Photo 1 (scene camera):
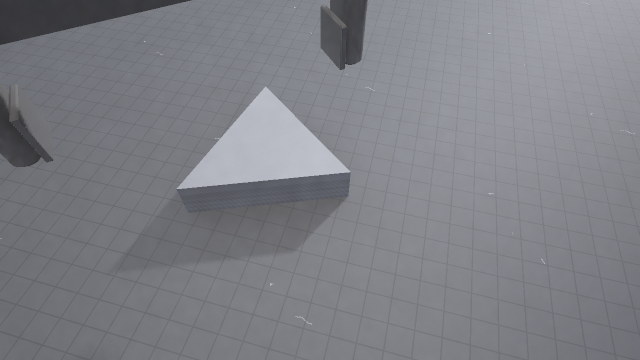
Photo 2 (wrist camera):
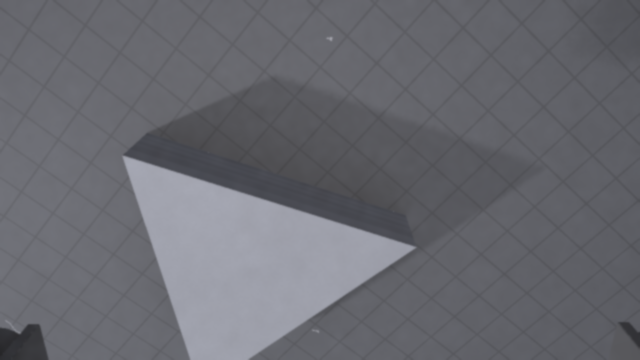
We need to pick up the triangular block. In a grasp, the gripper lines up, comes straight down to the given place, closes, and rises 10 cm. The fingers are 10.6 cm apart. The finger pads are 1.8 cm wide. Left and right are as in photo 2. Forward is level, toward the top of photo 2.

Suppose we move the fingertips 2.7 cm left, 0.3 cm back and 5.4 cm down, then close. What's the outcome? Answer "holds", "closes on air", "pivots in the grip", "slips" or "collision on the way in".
holds
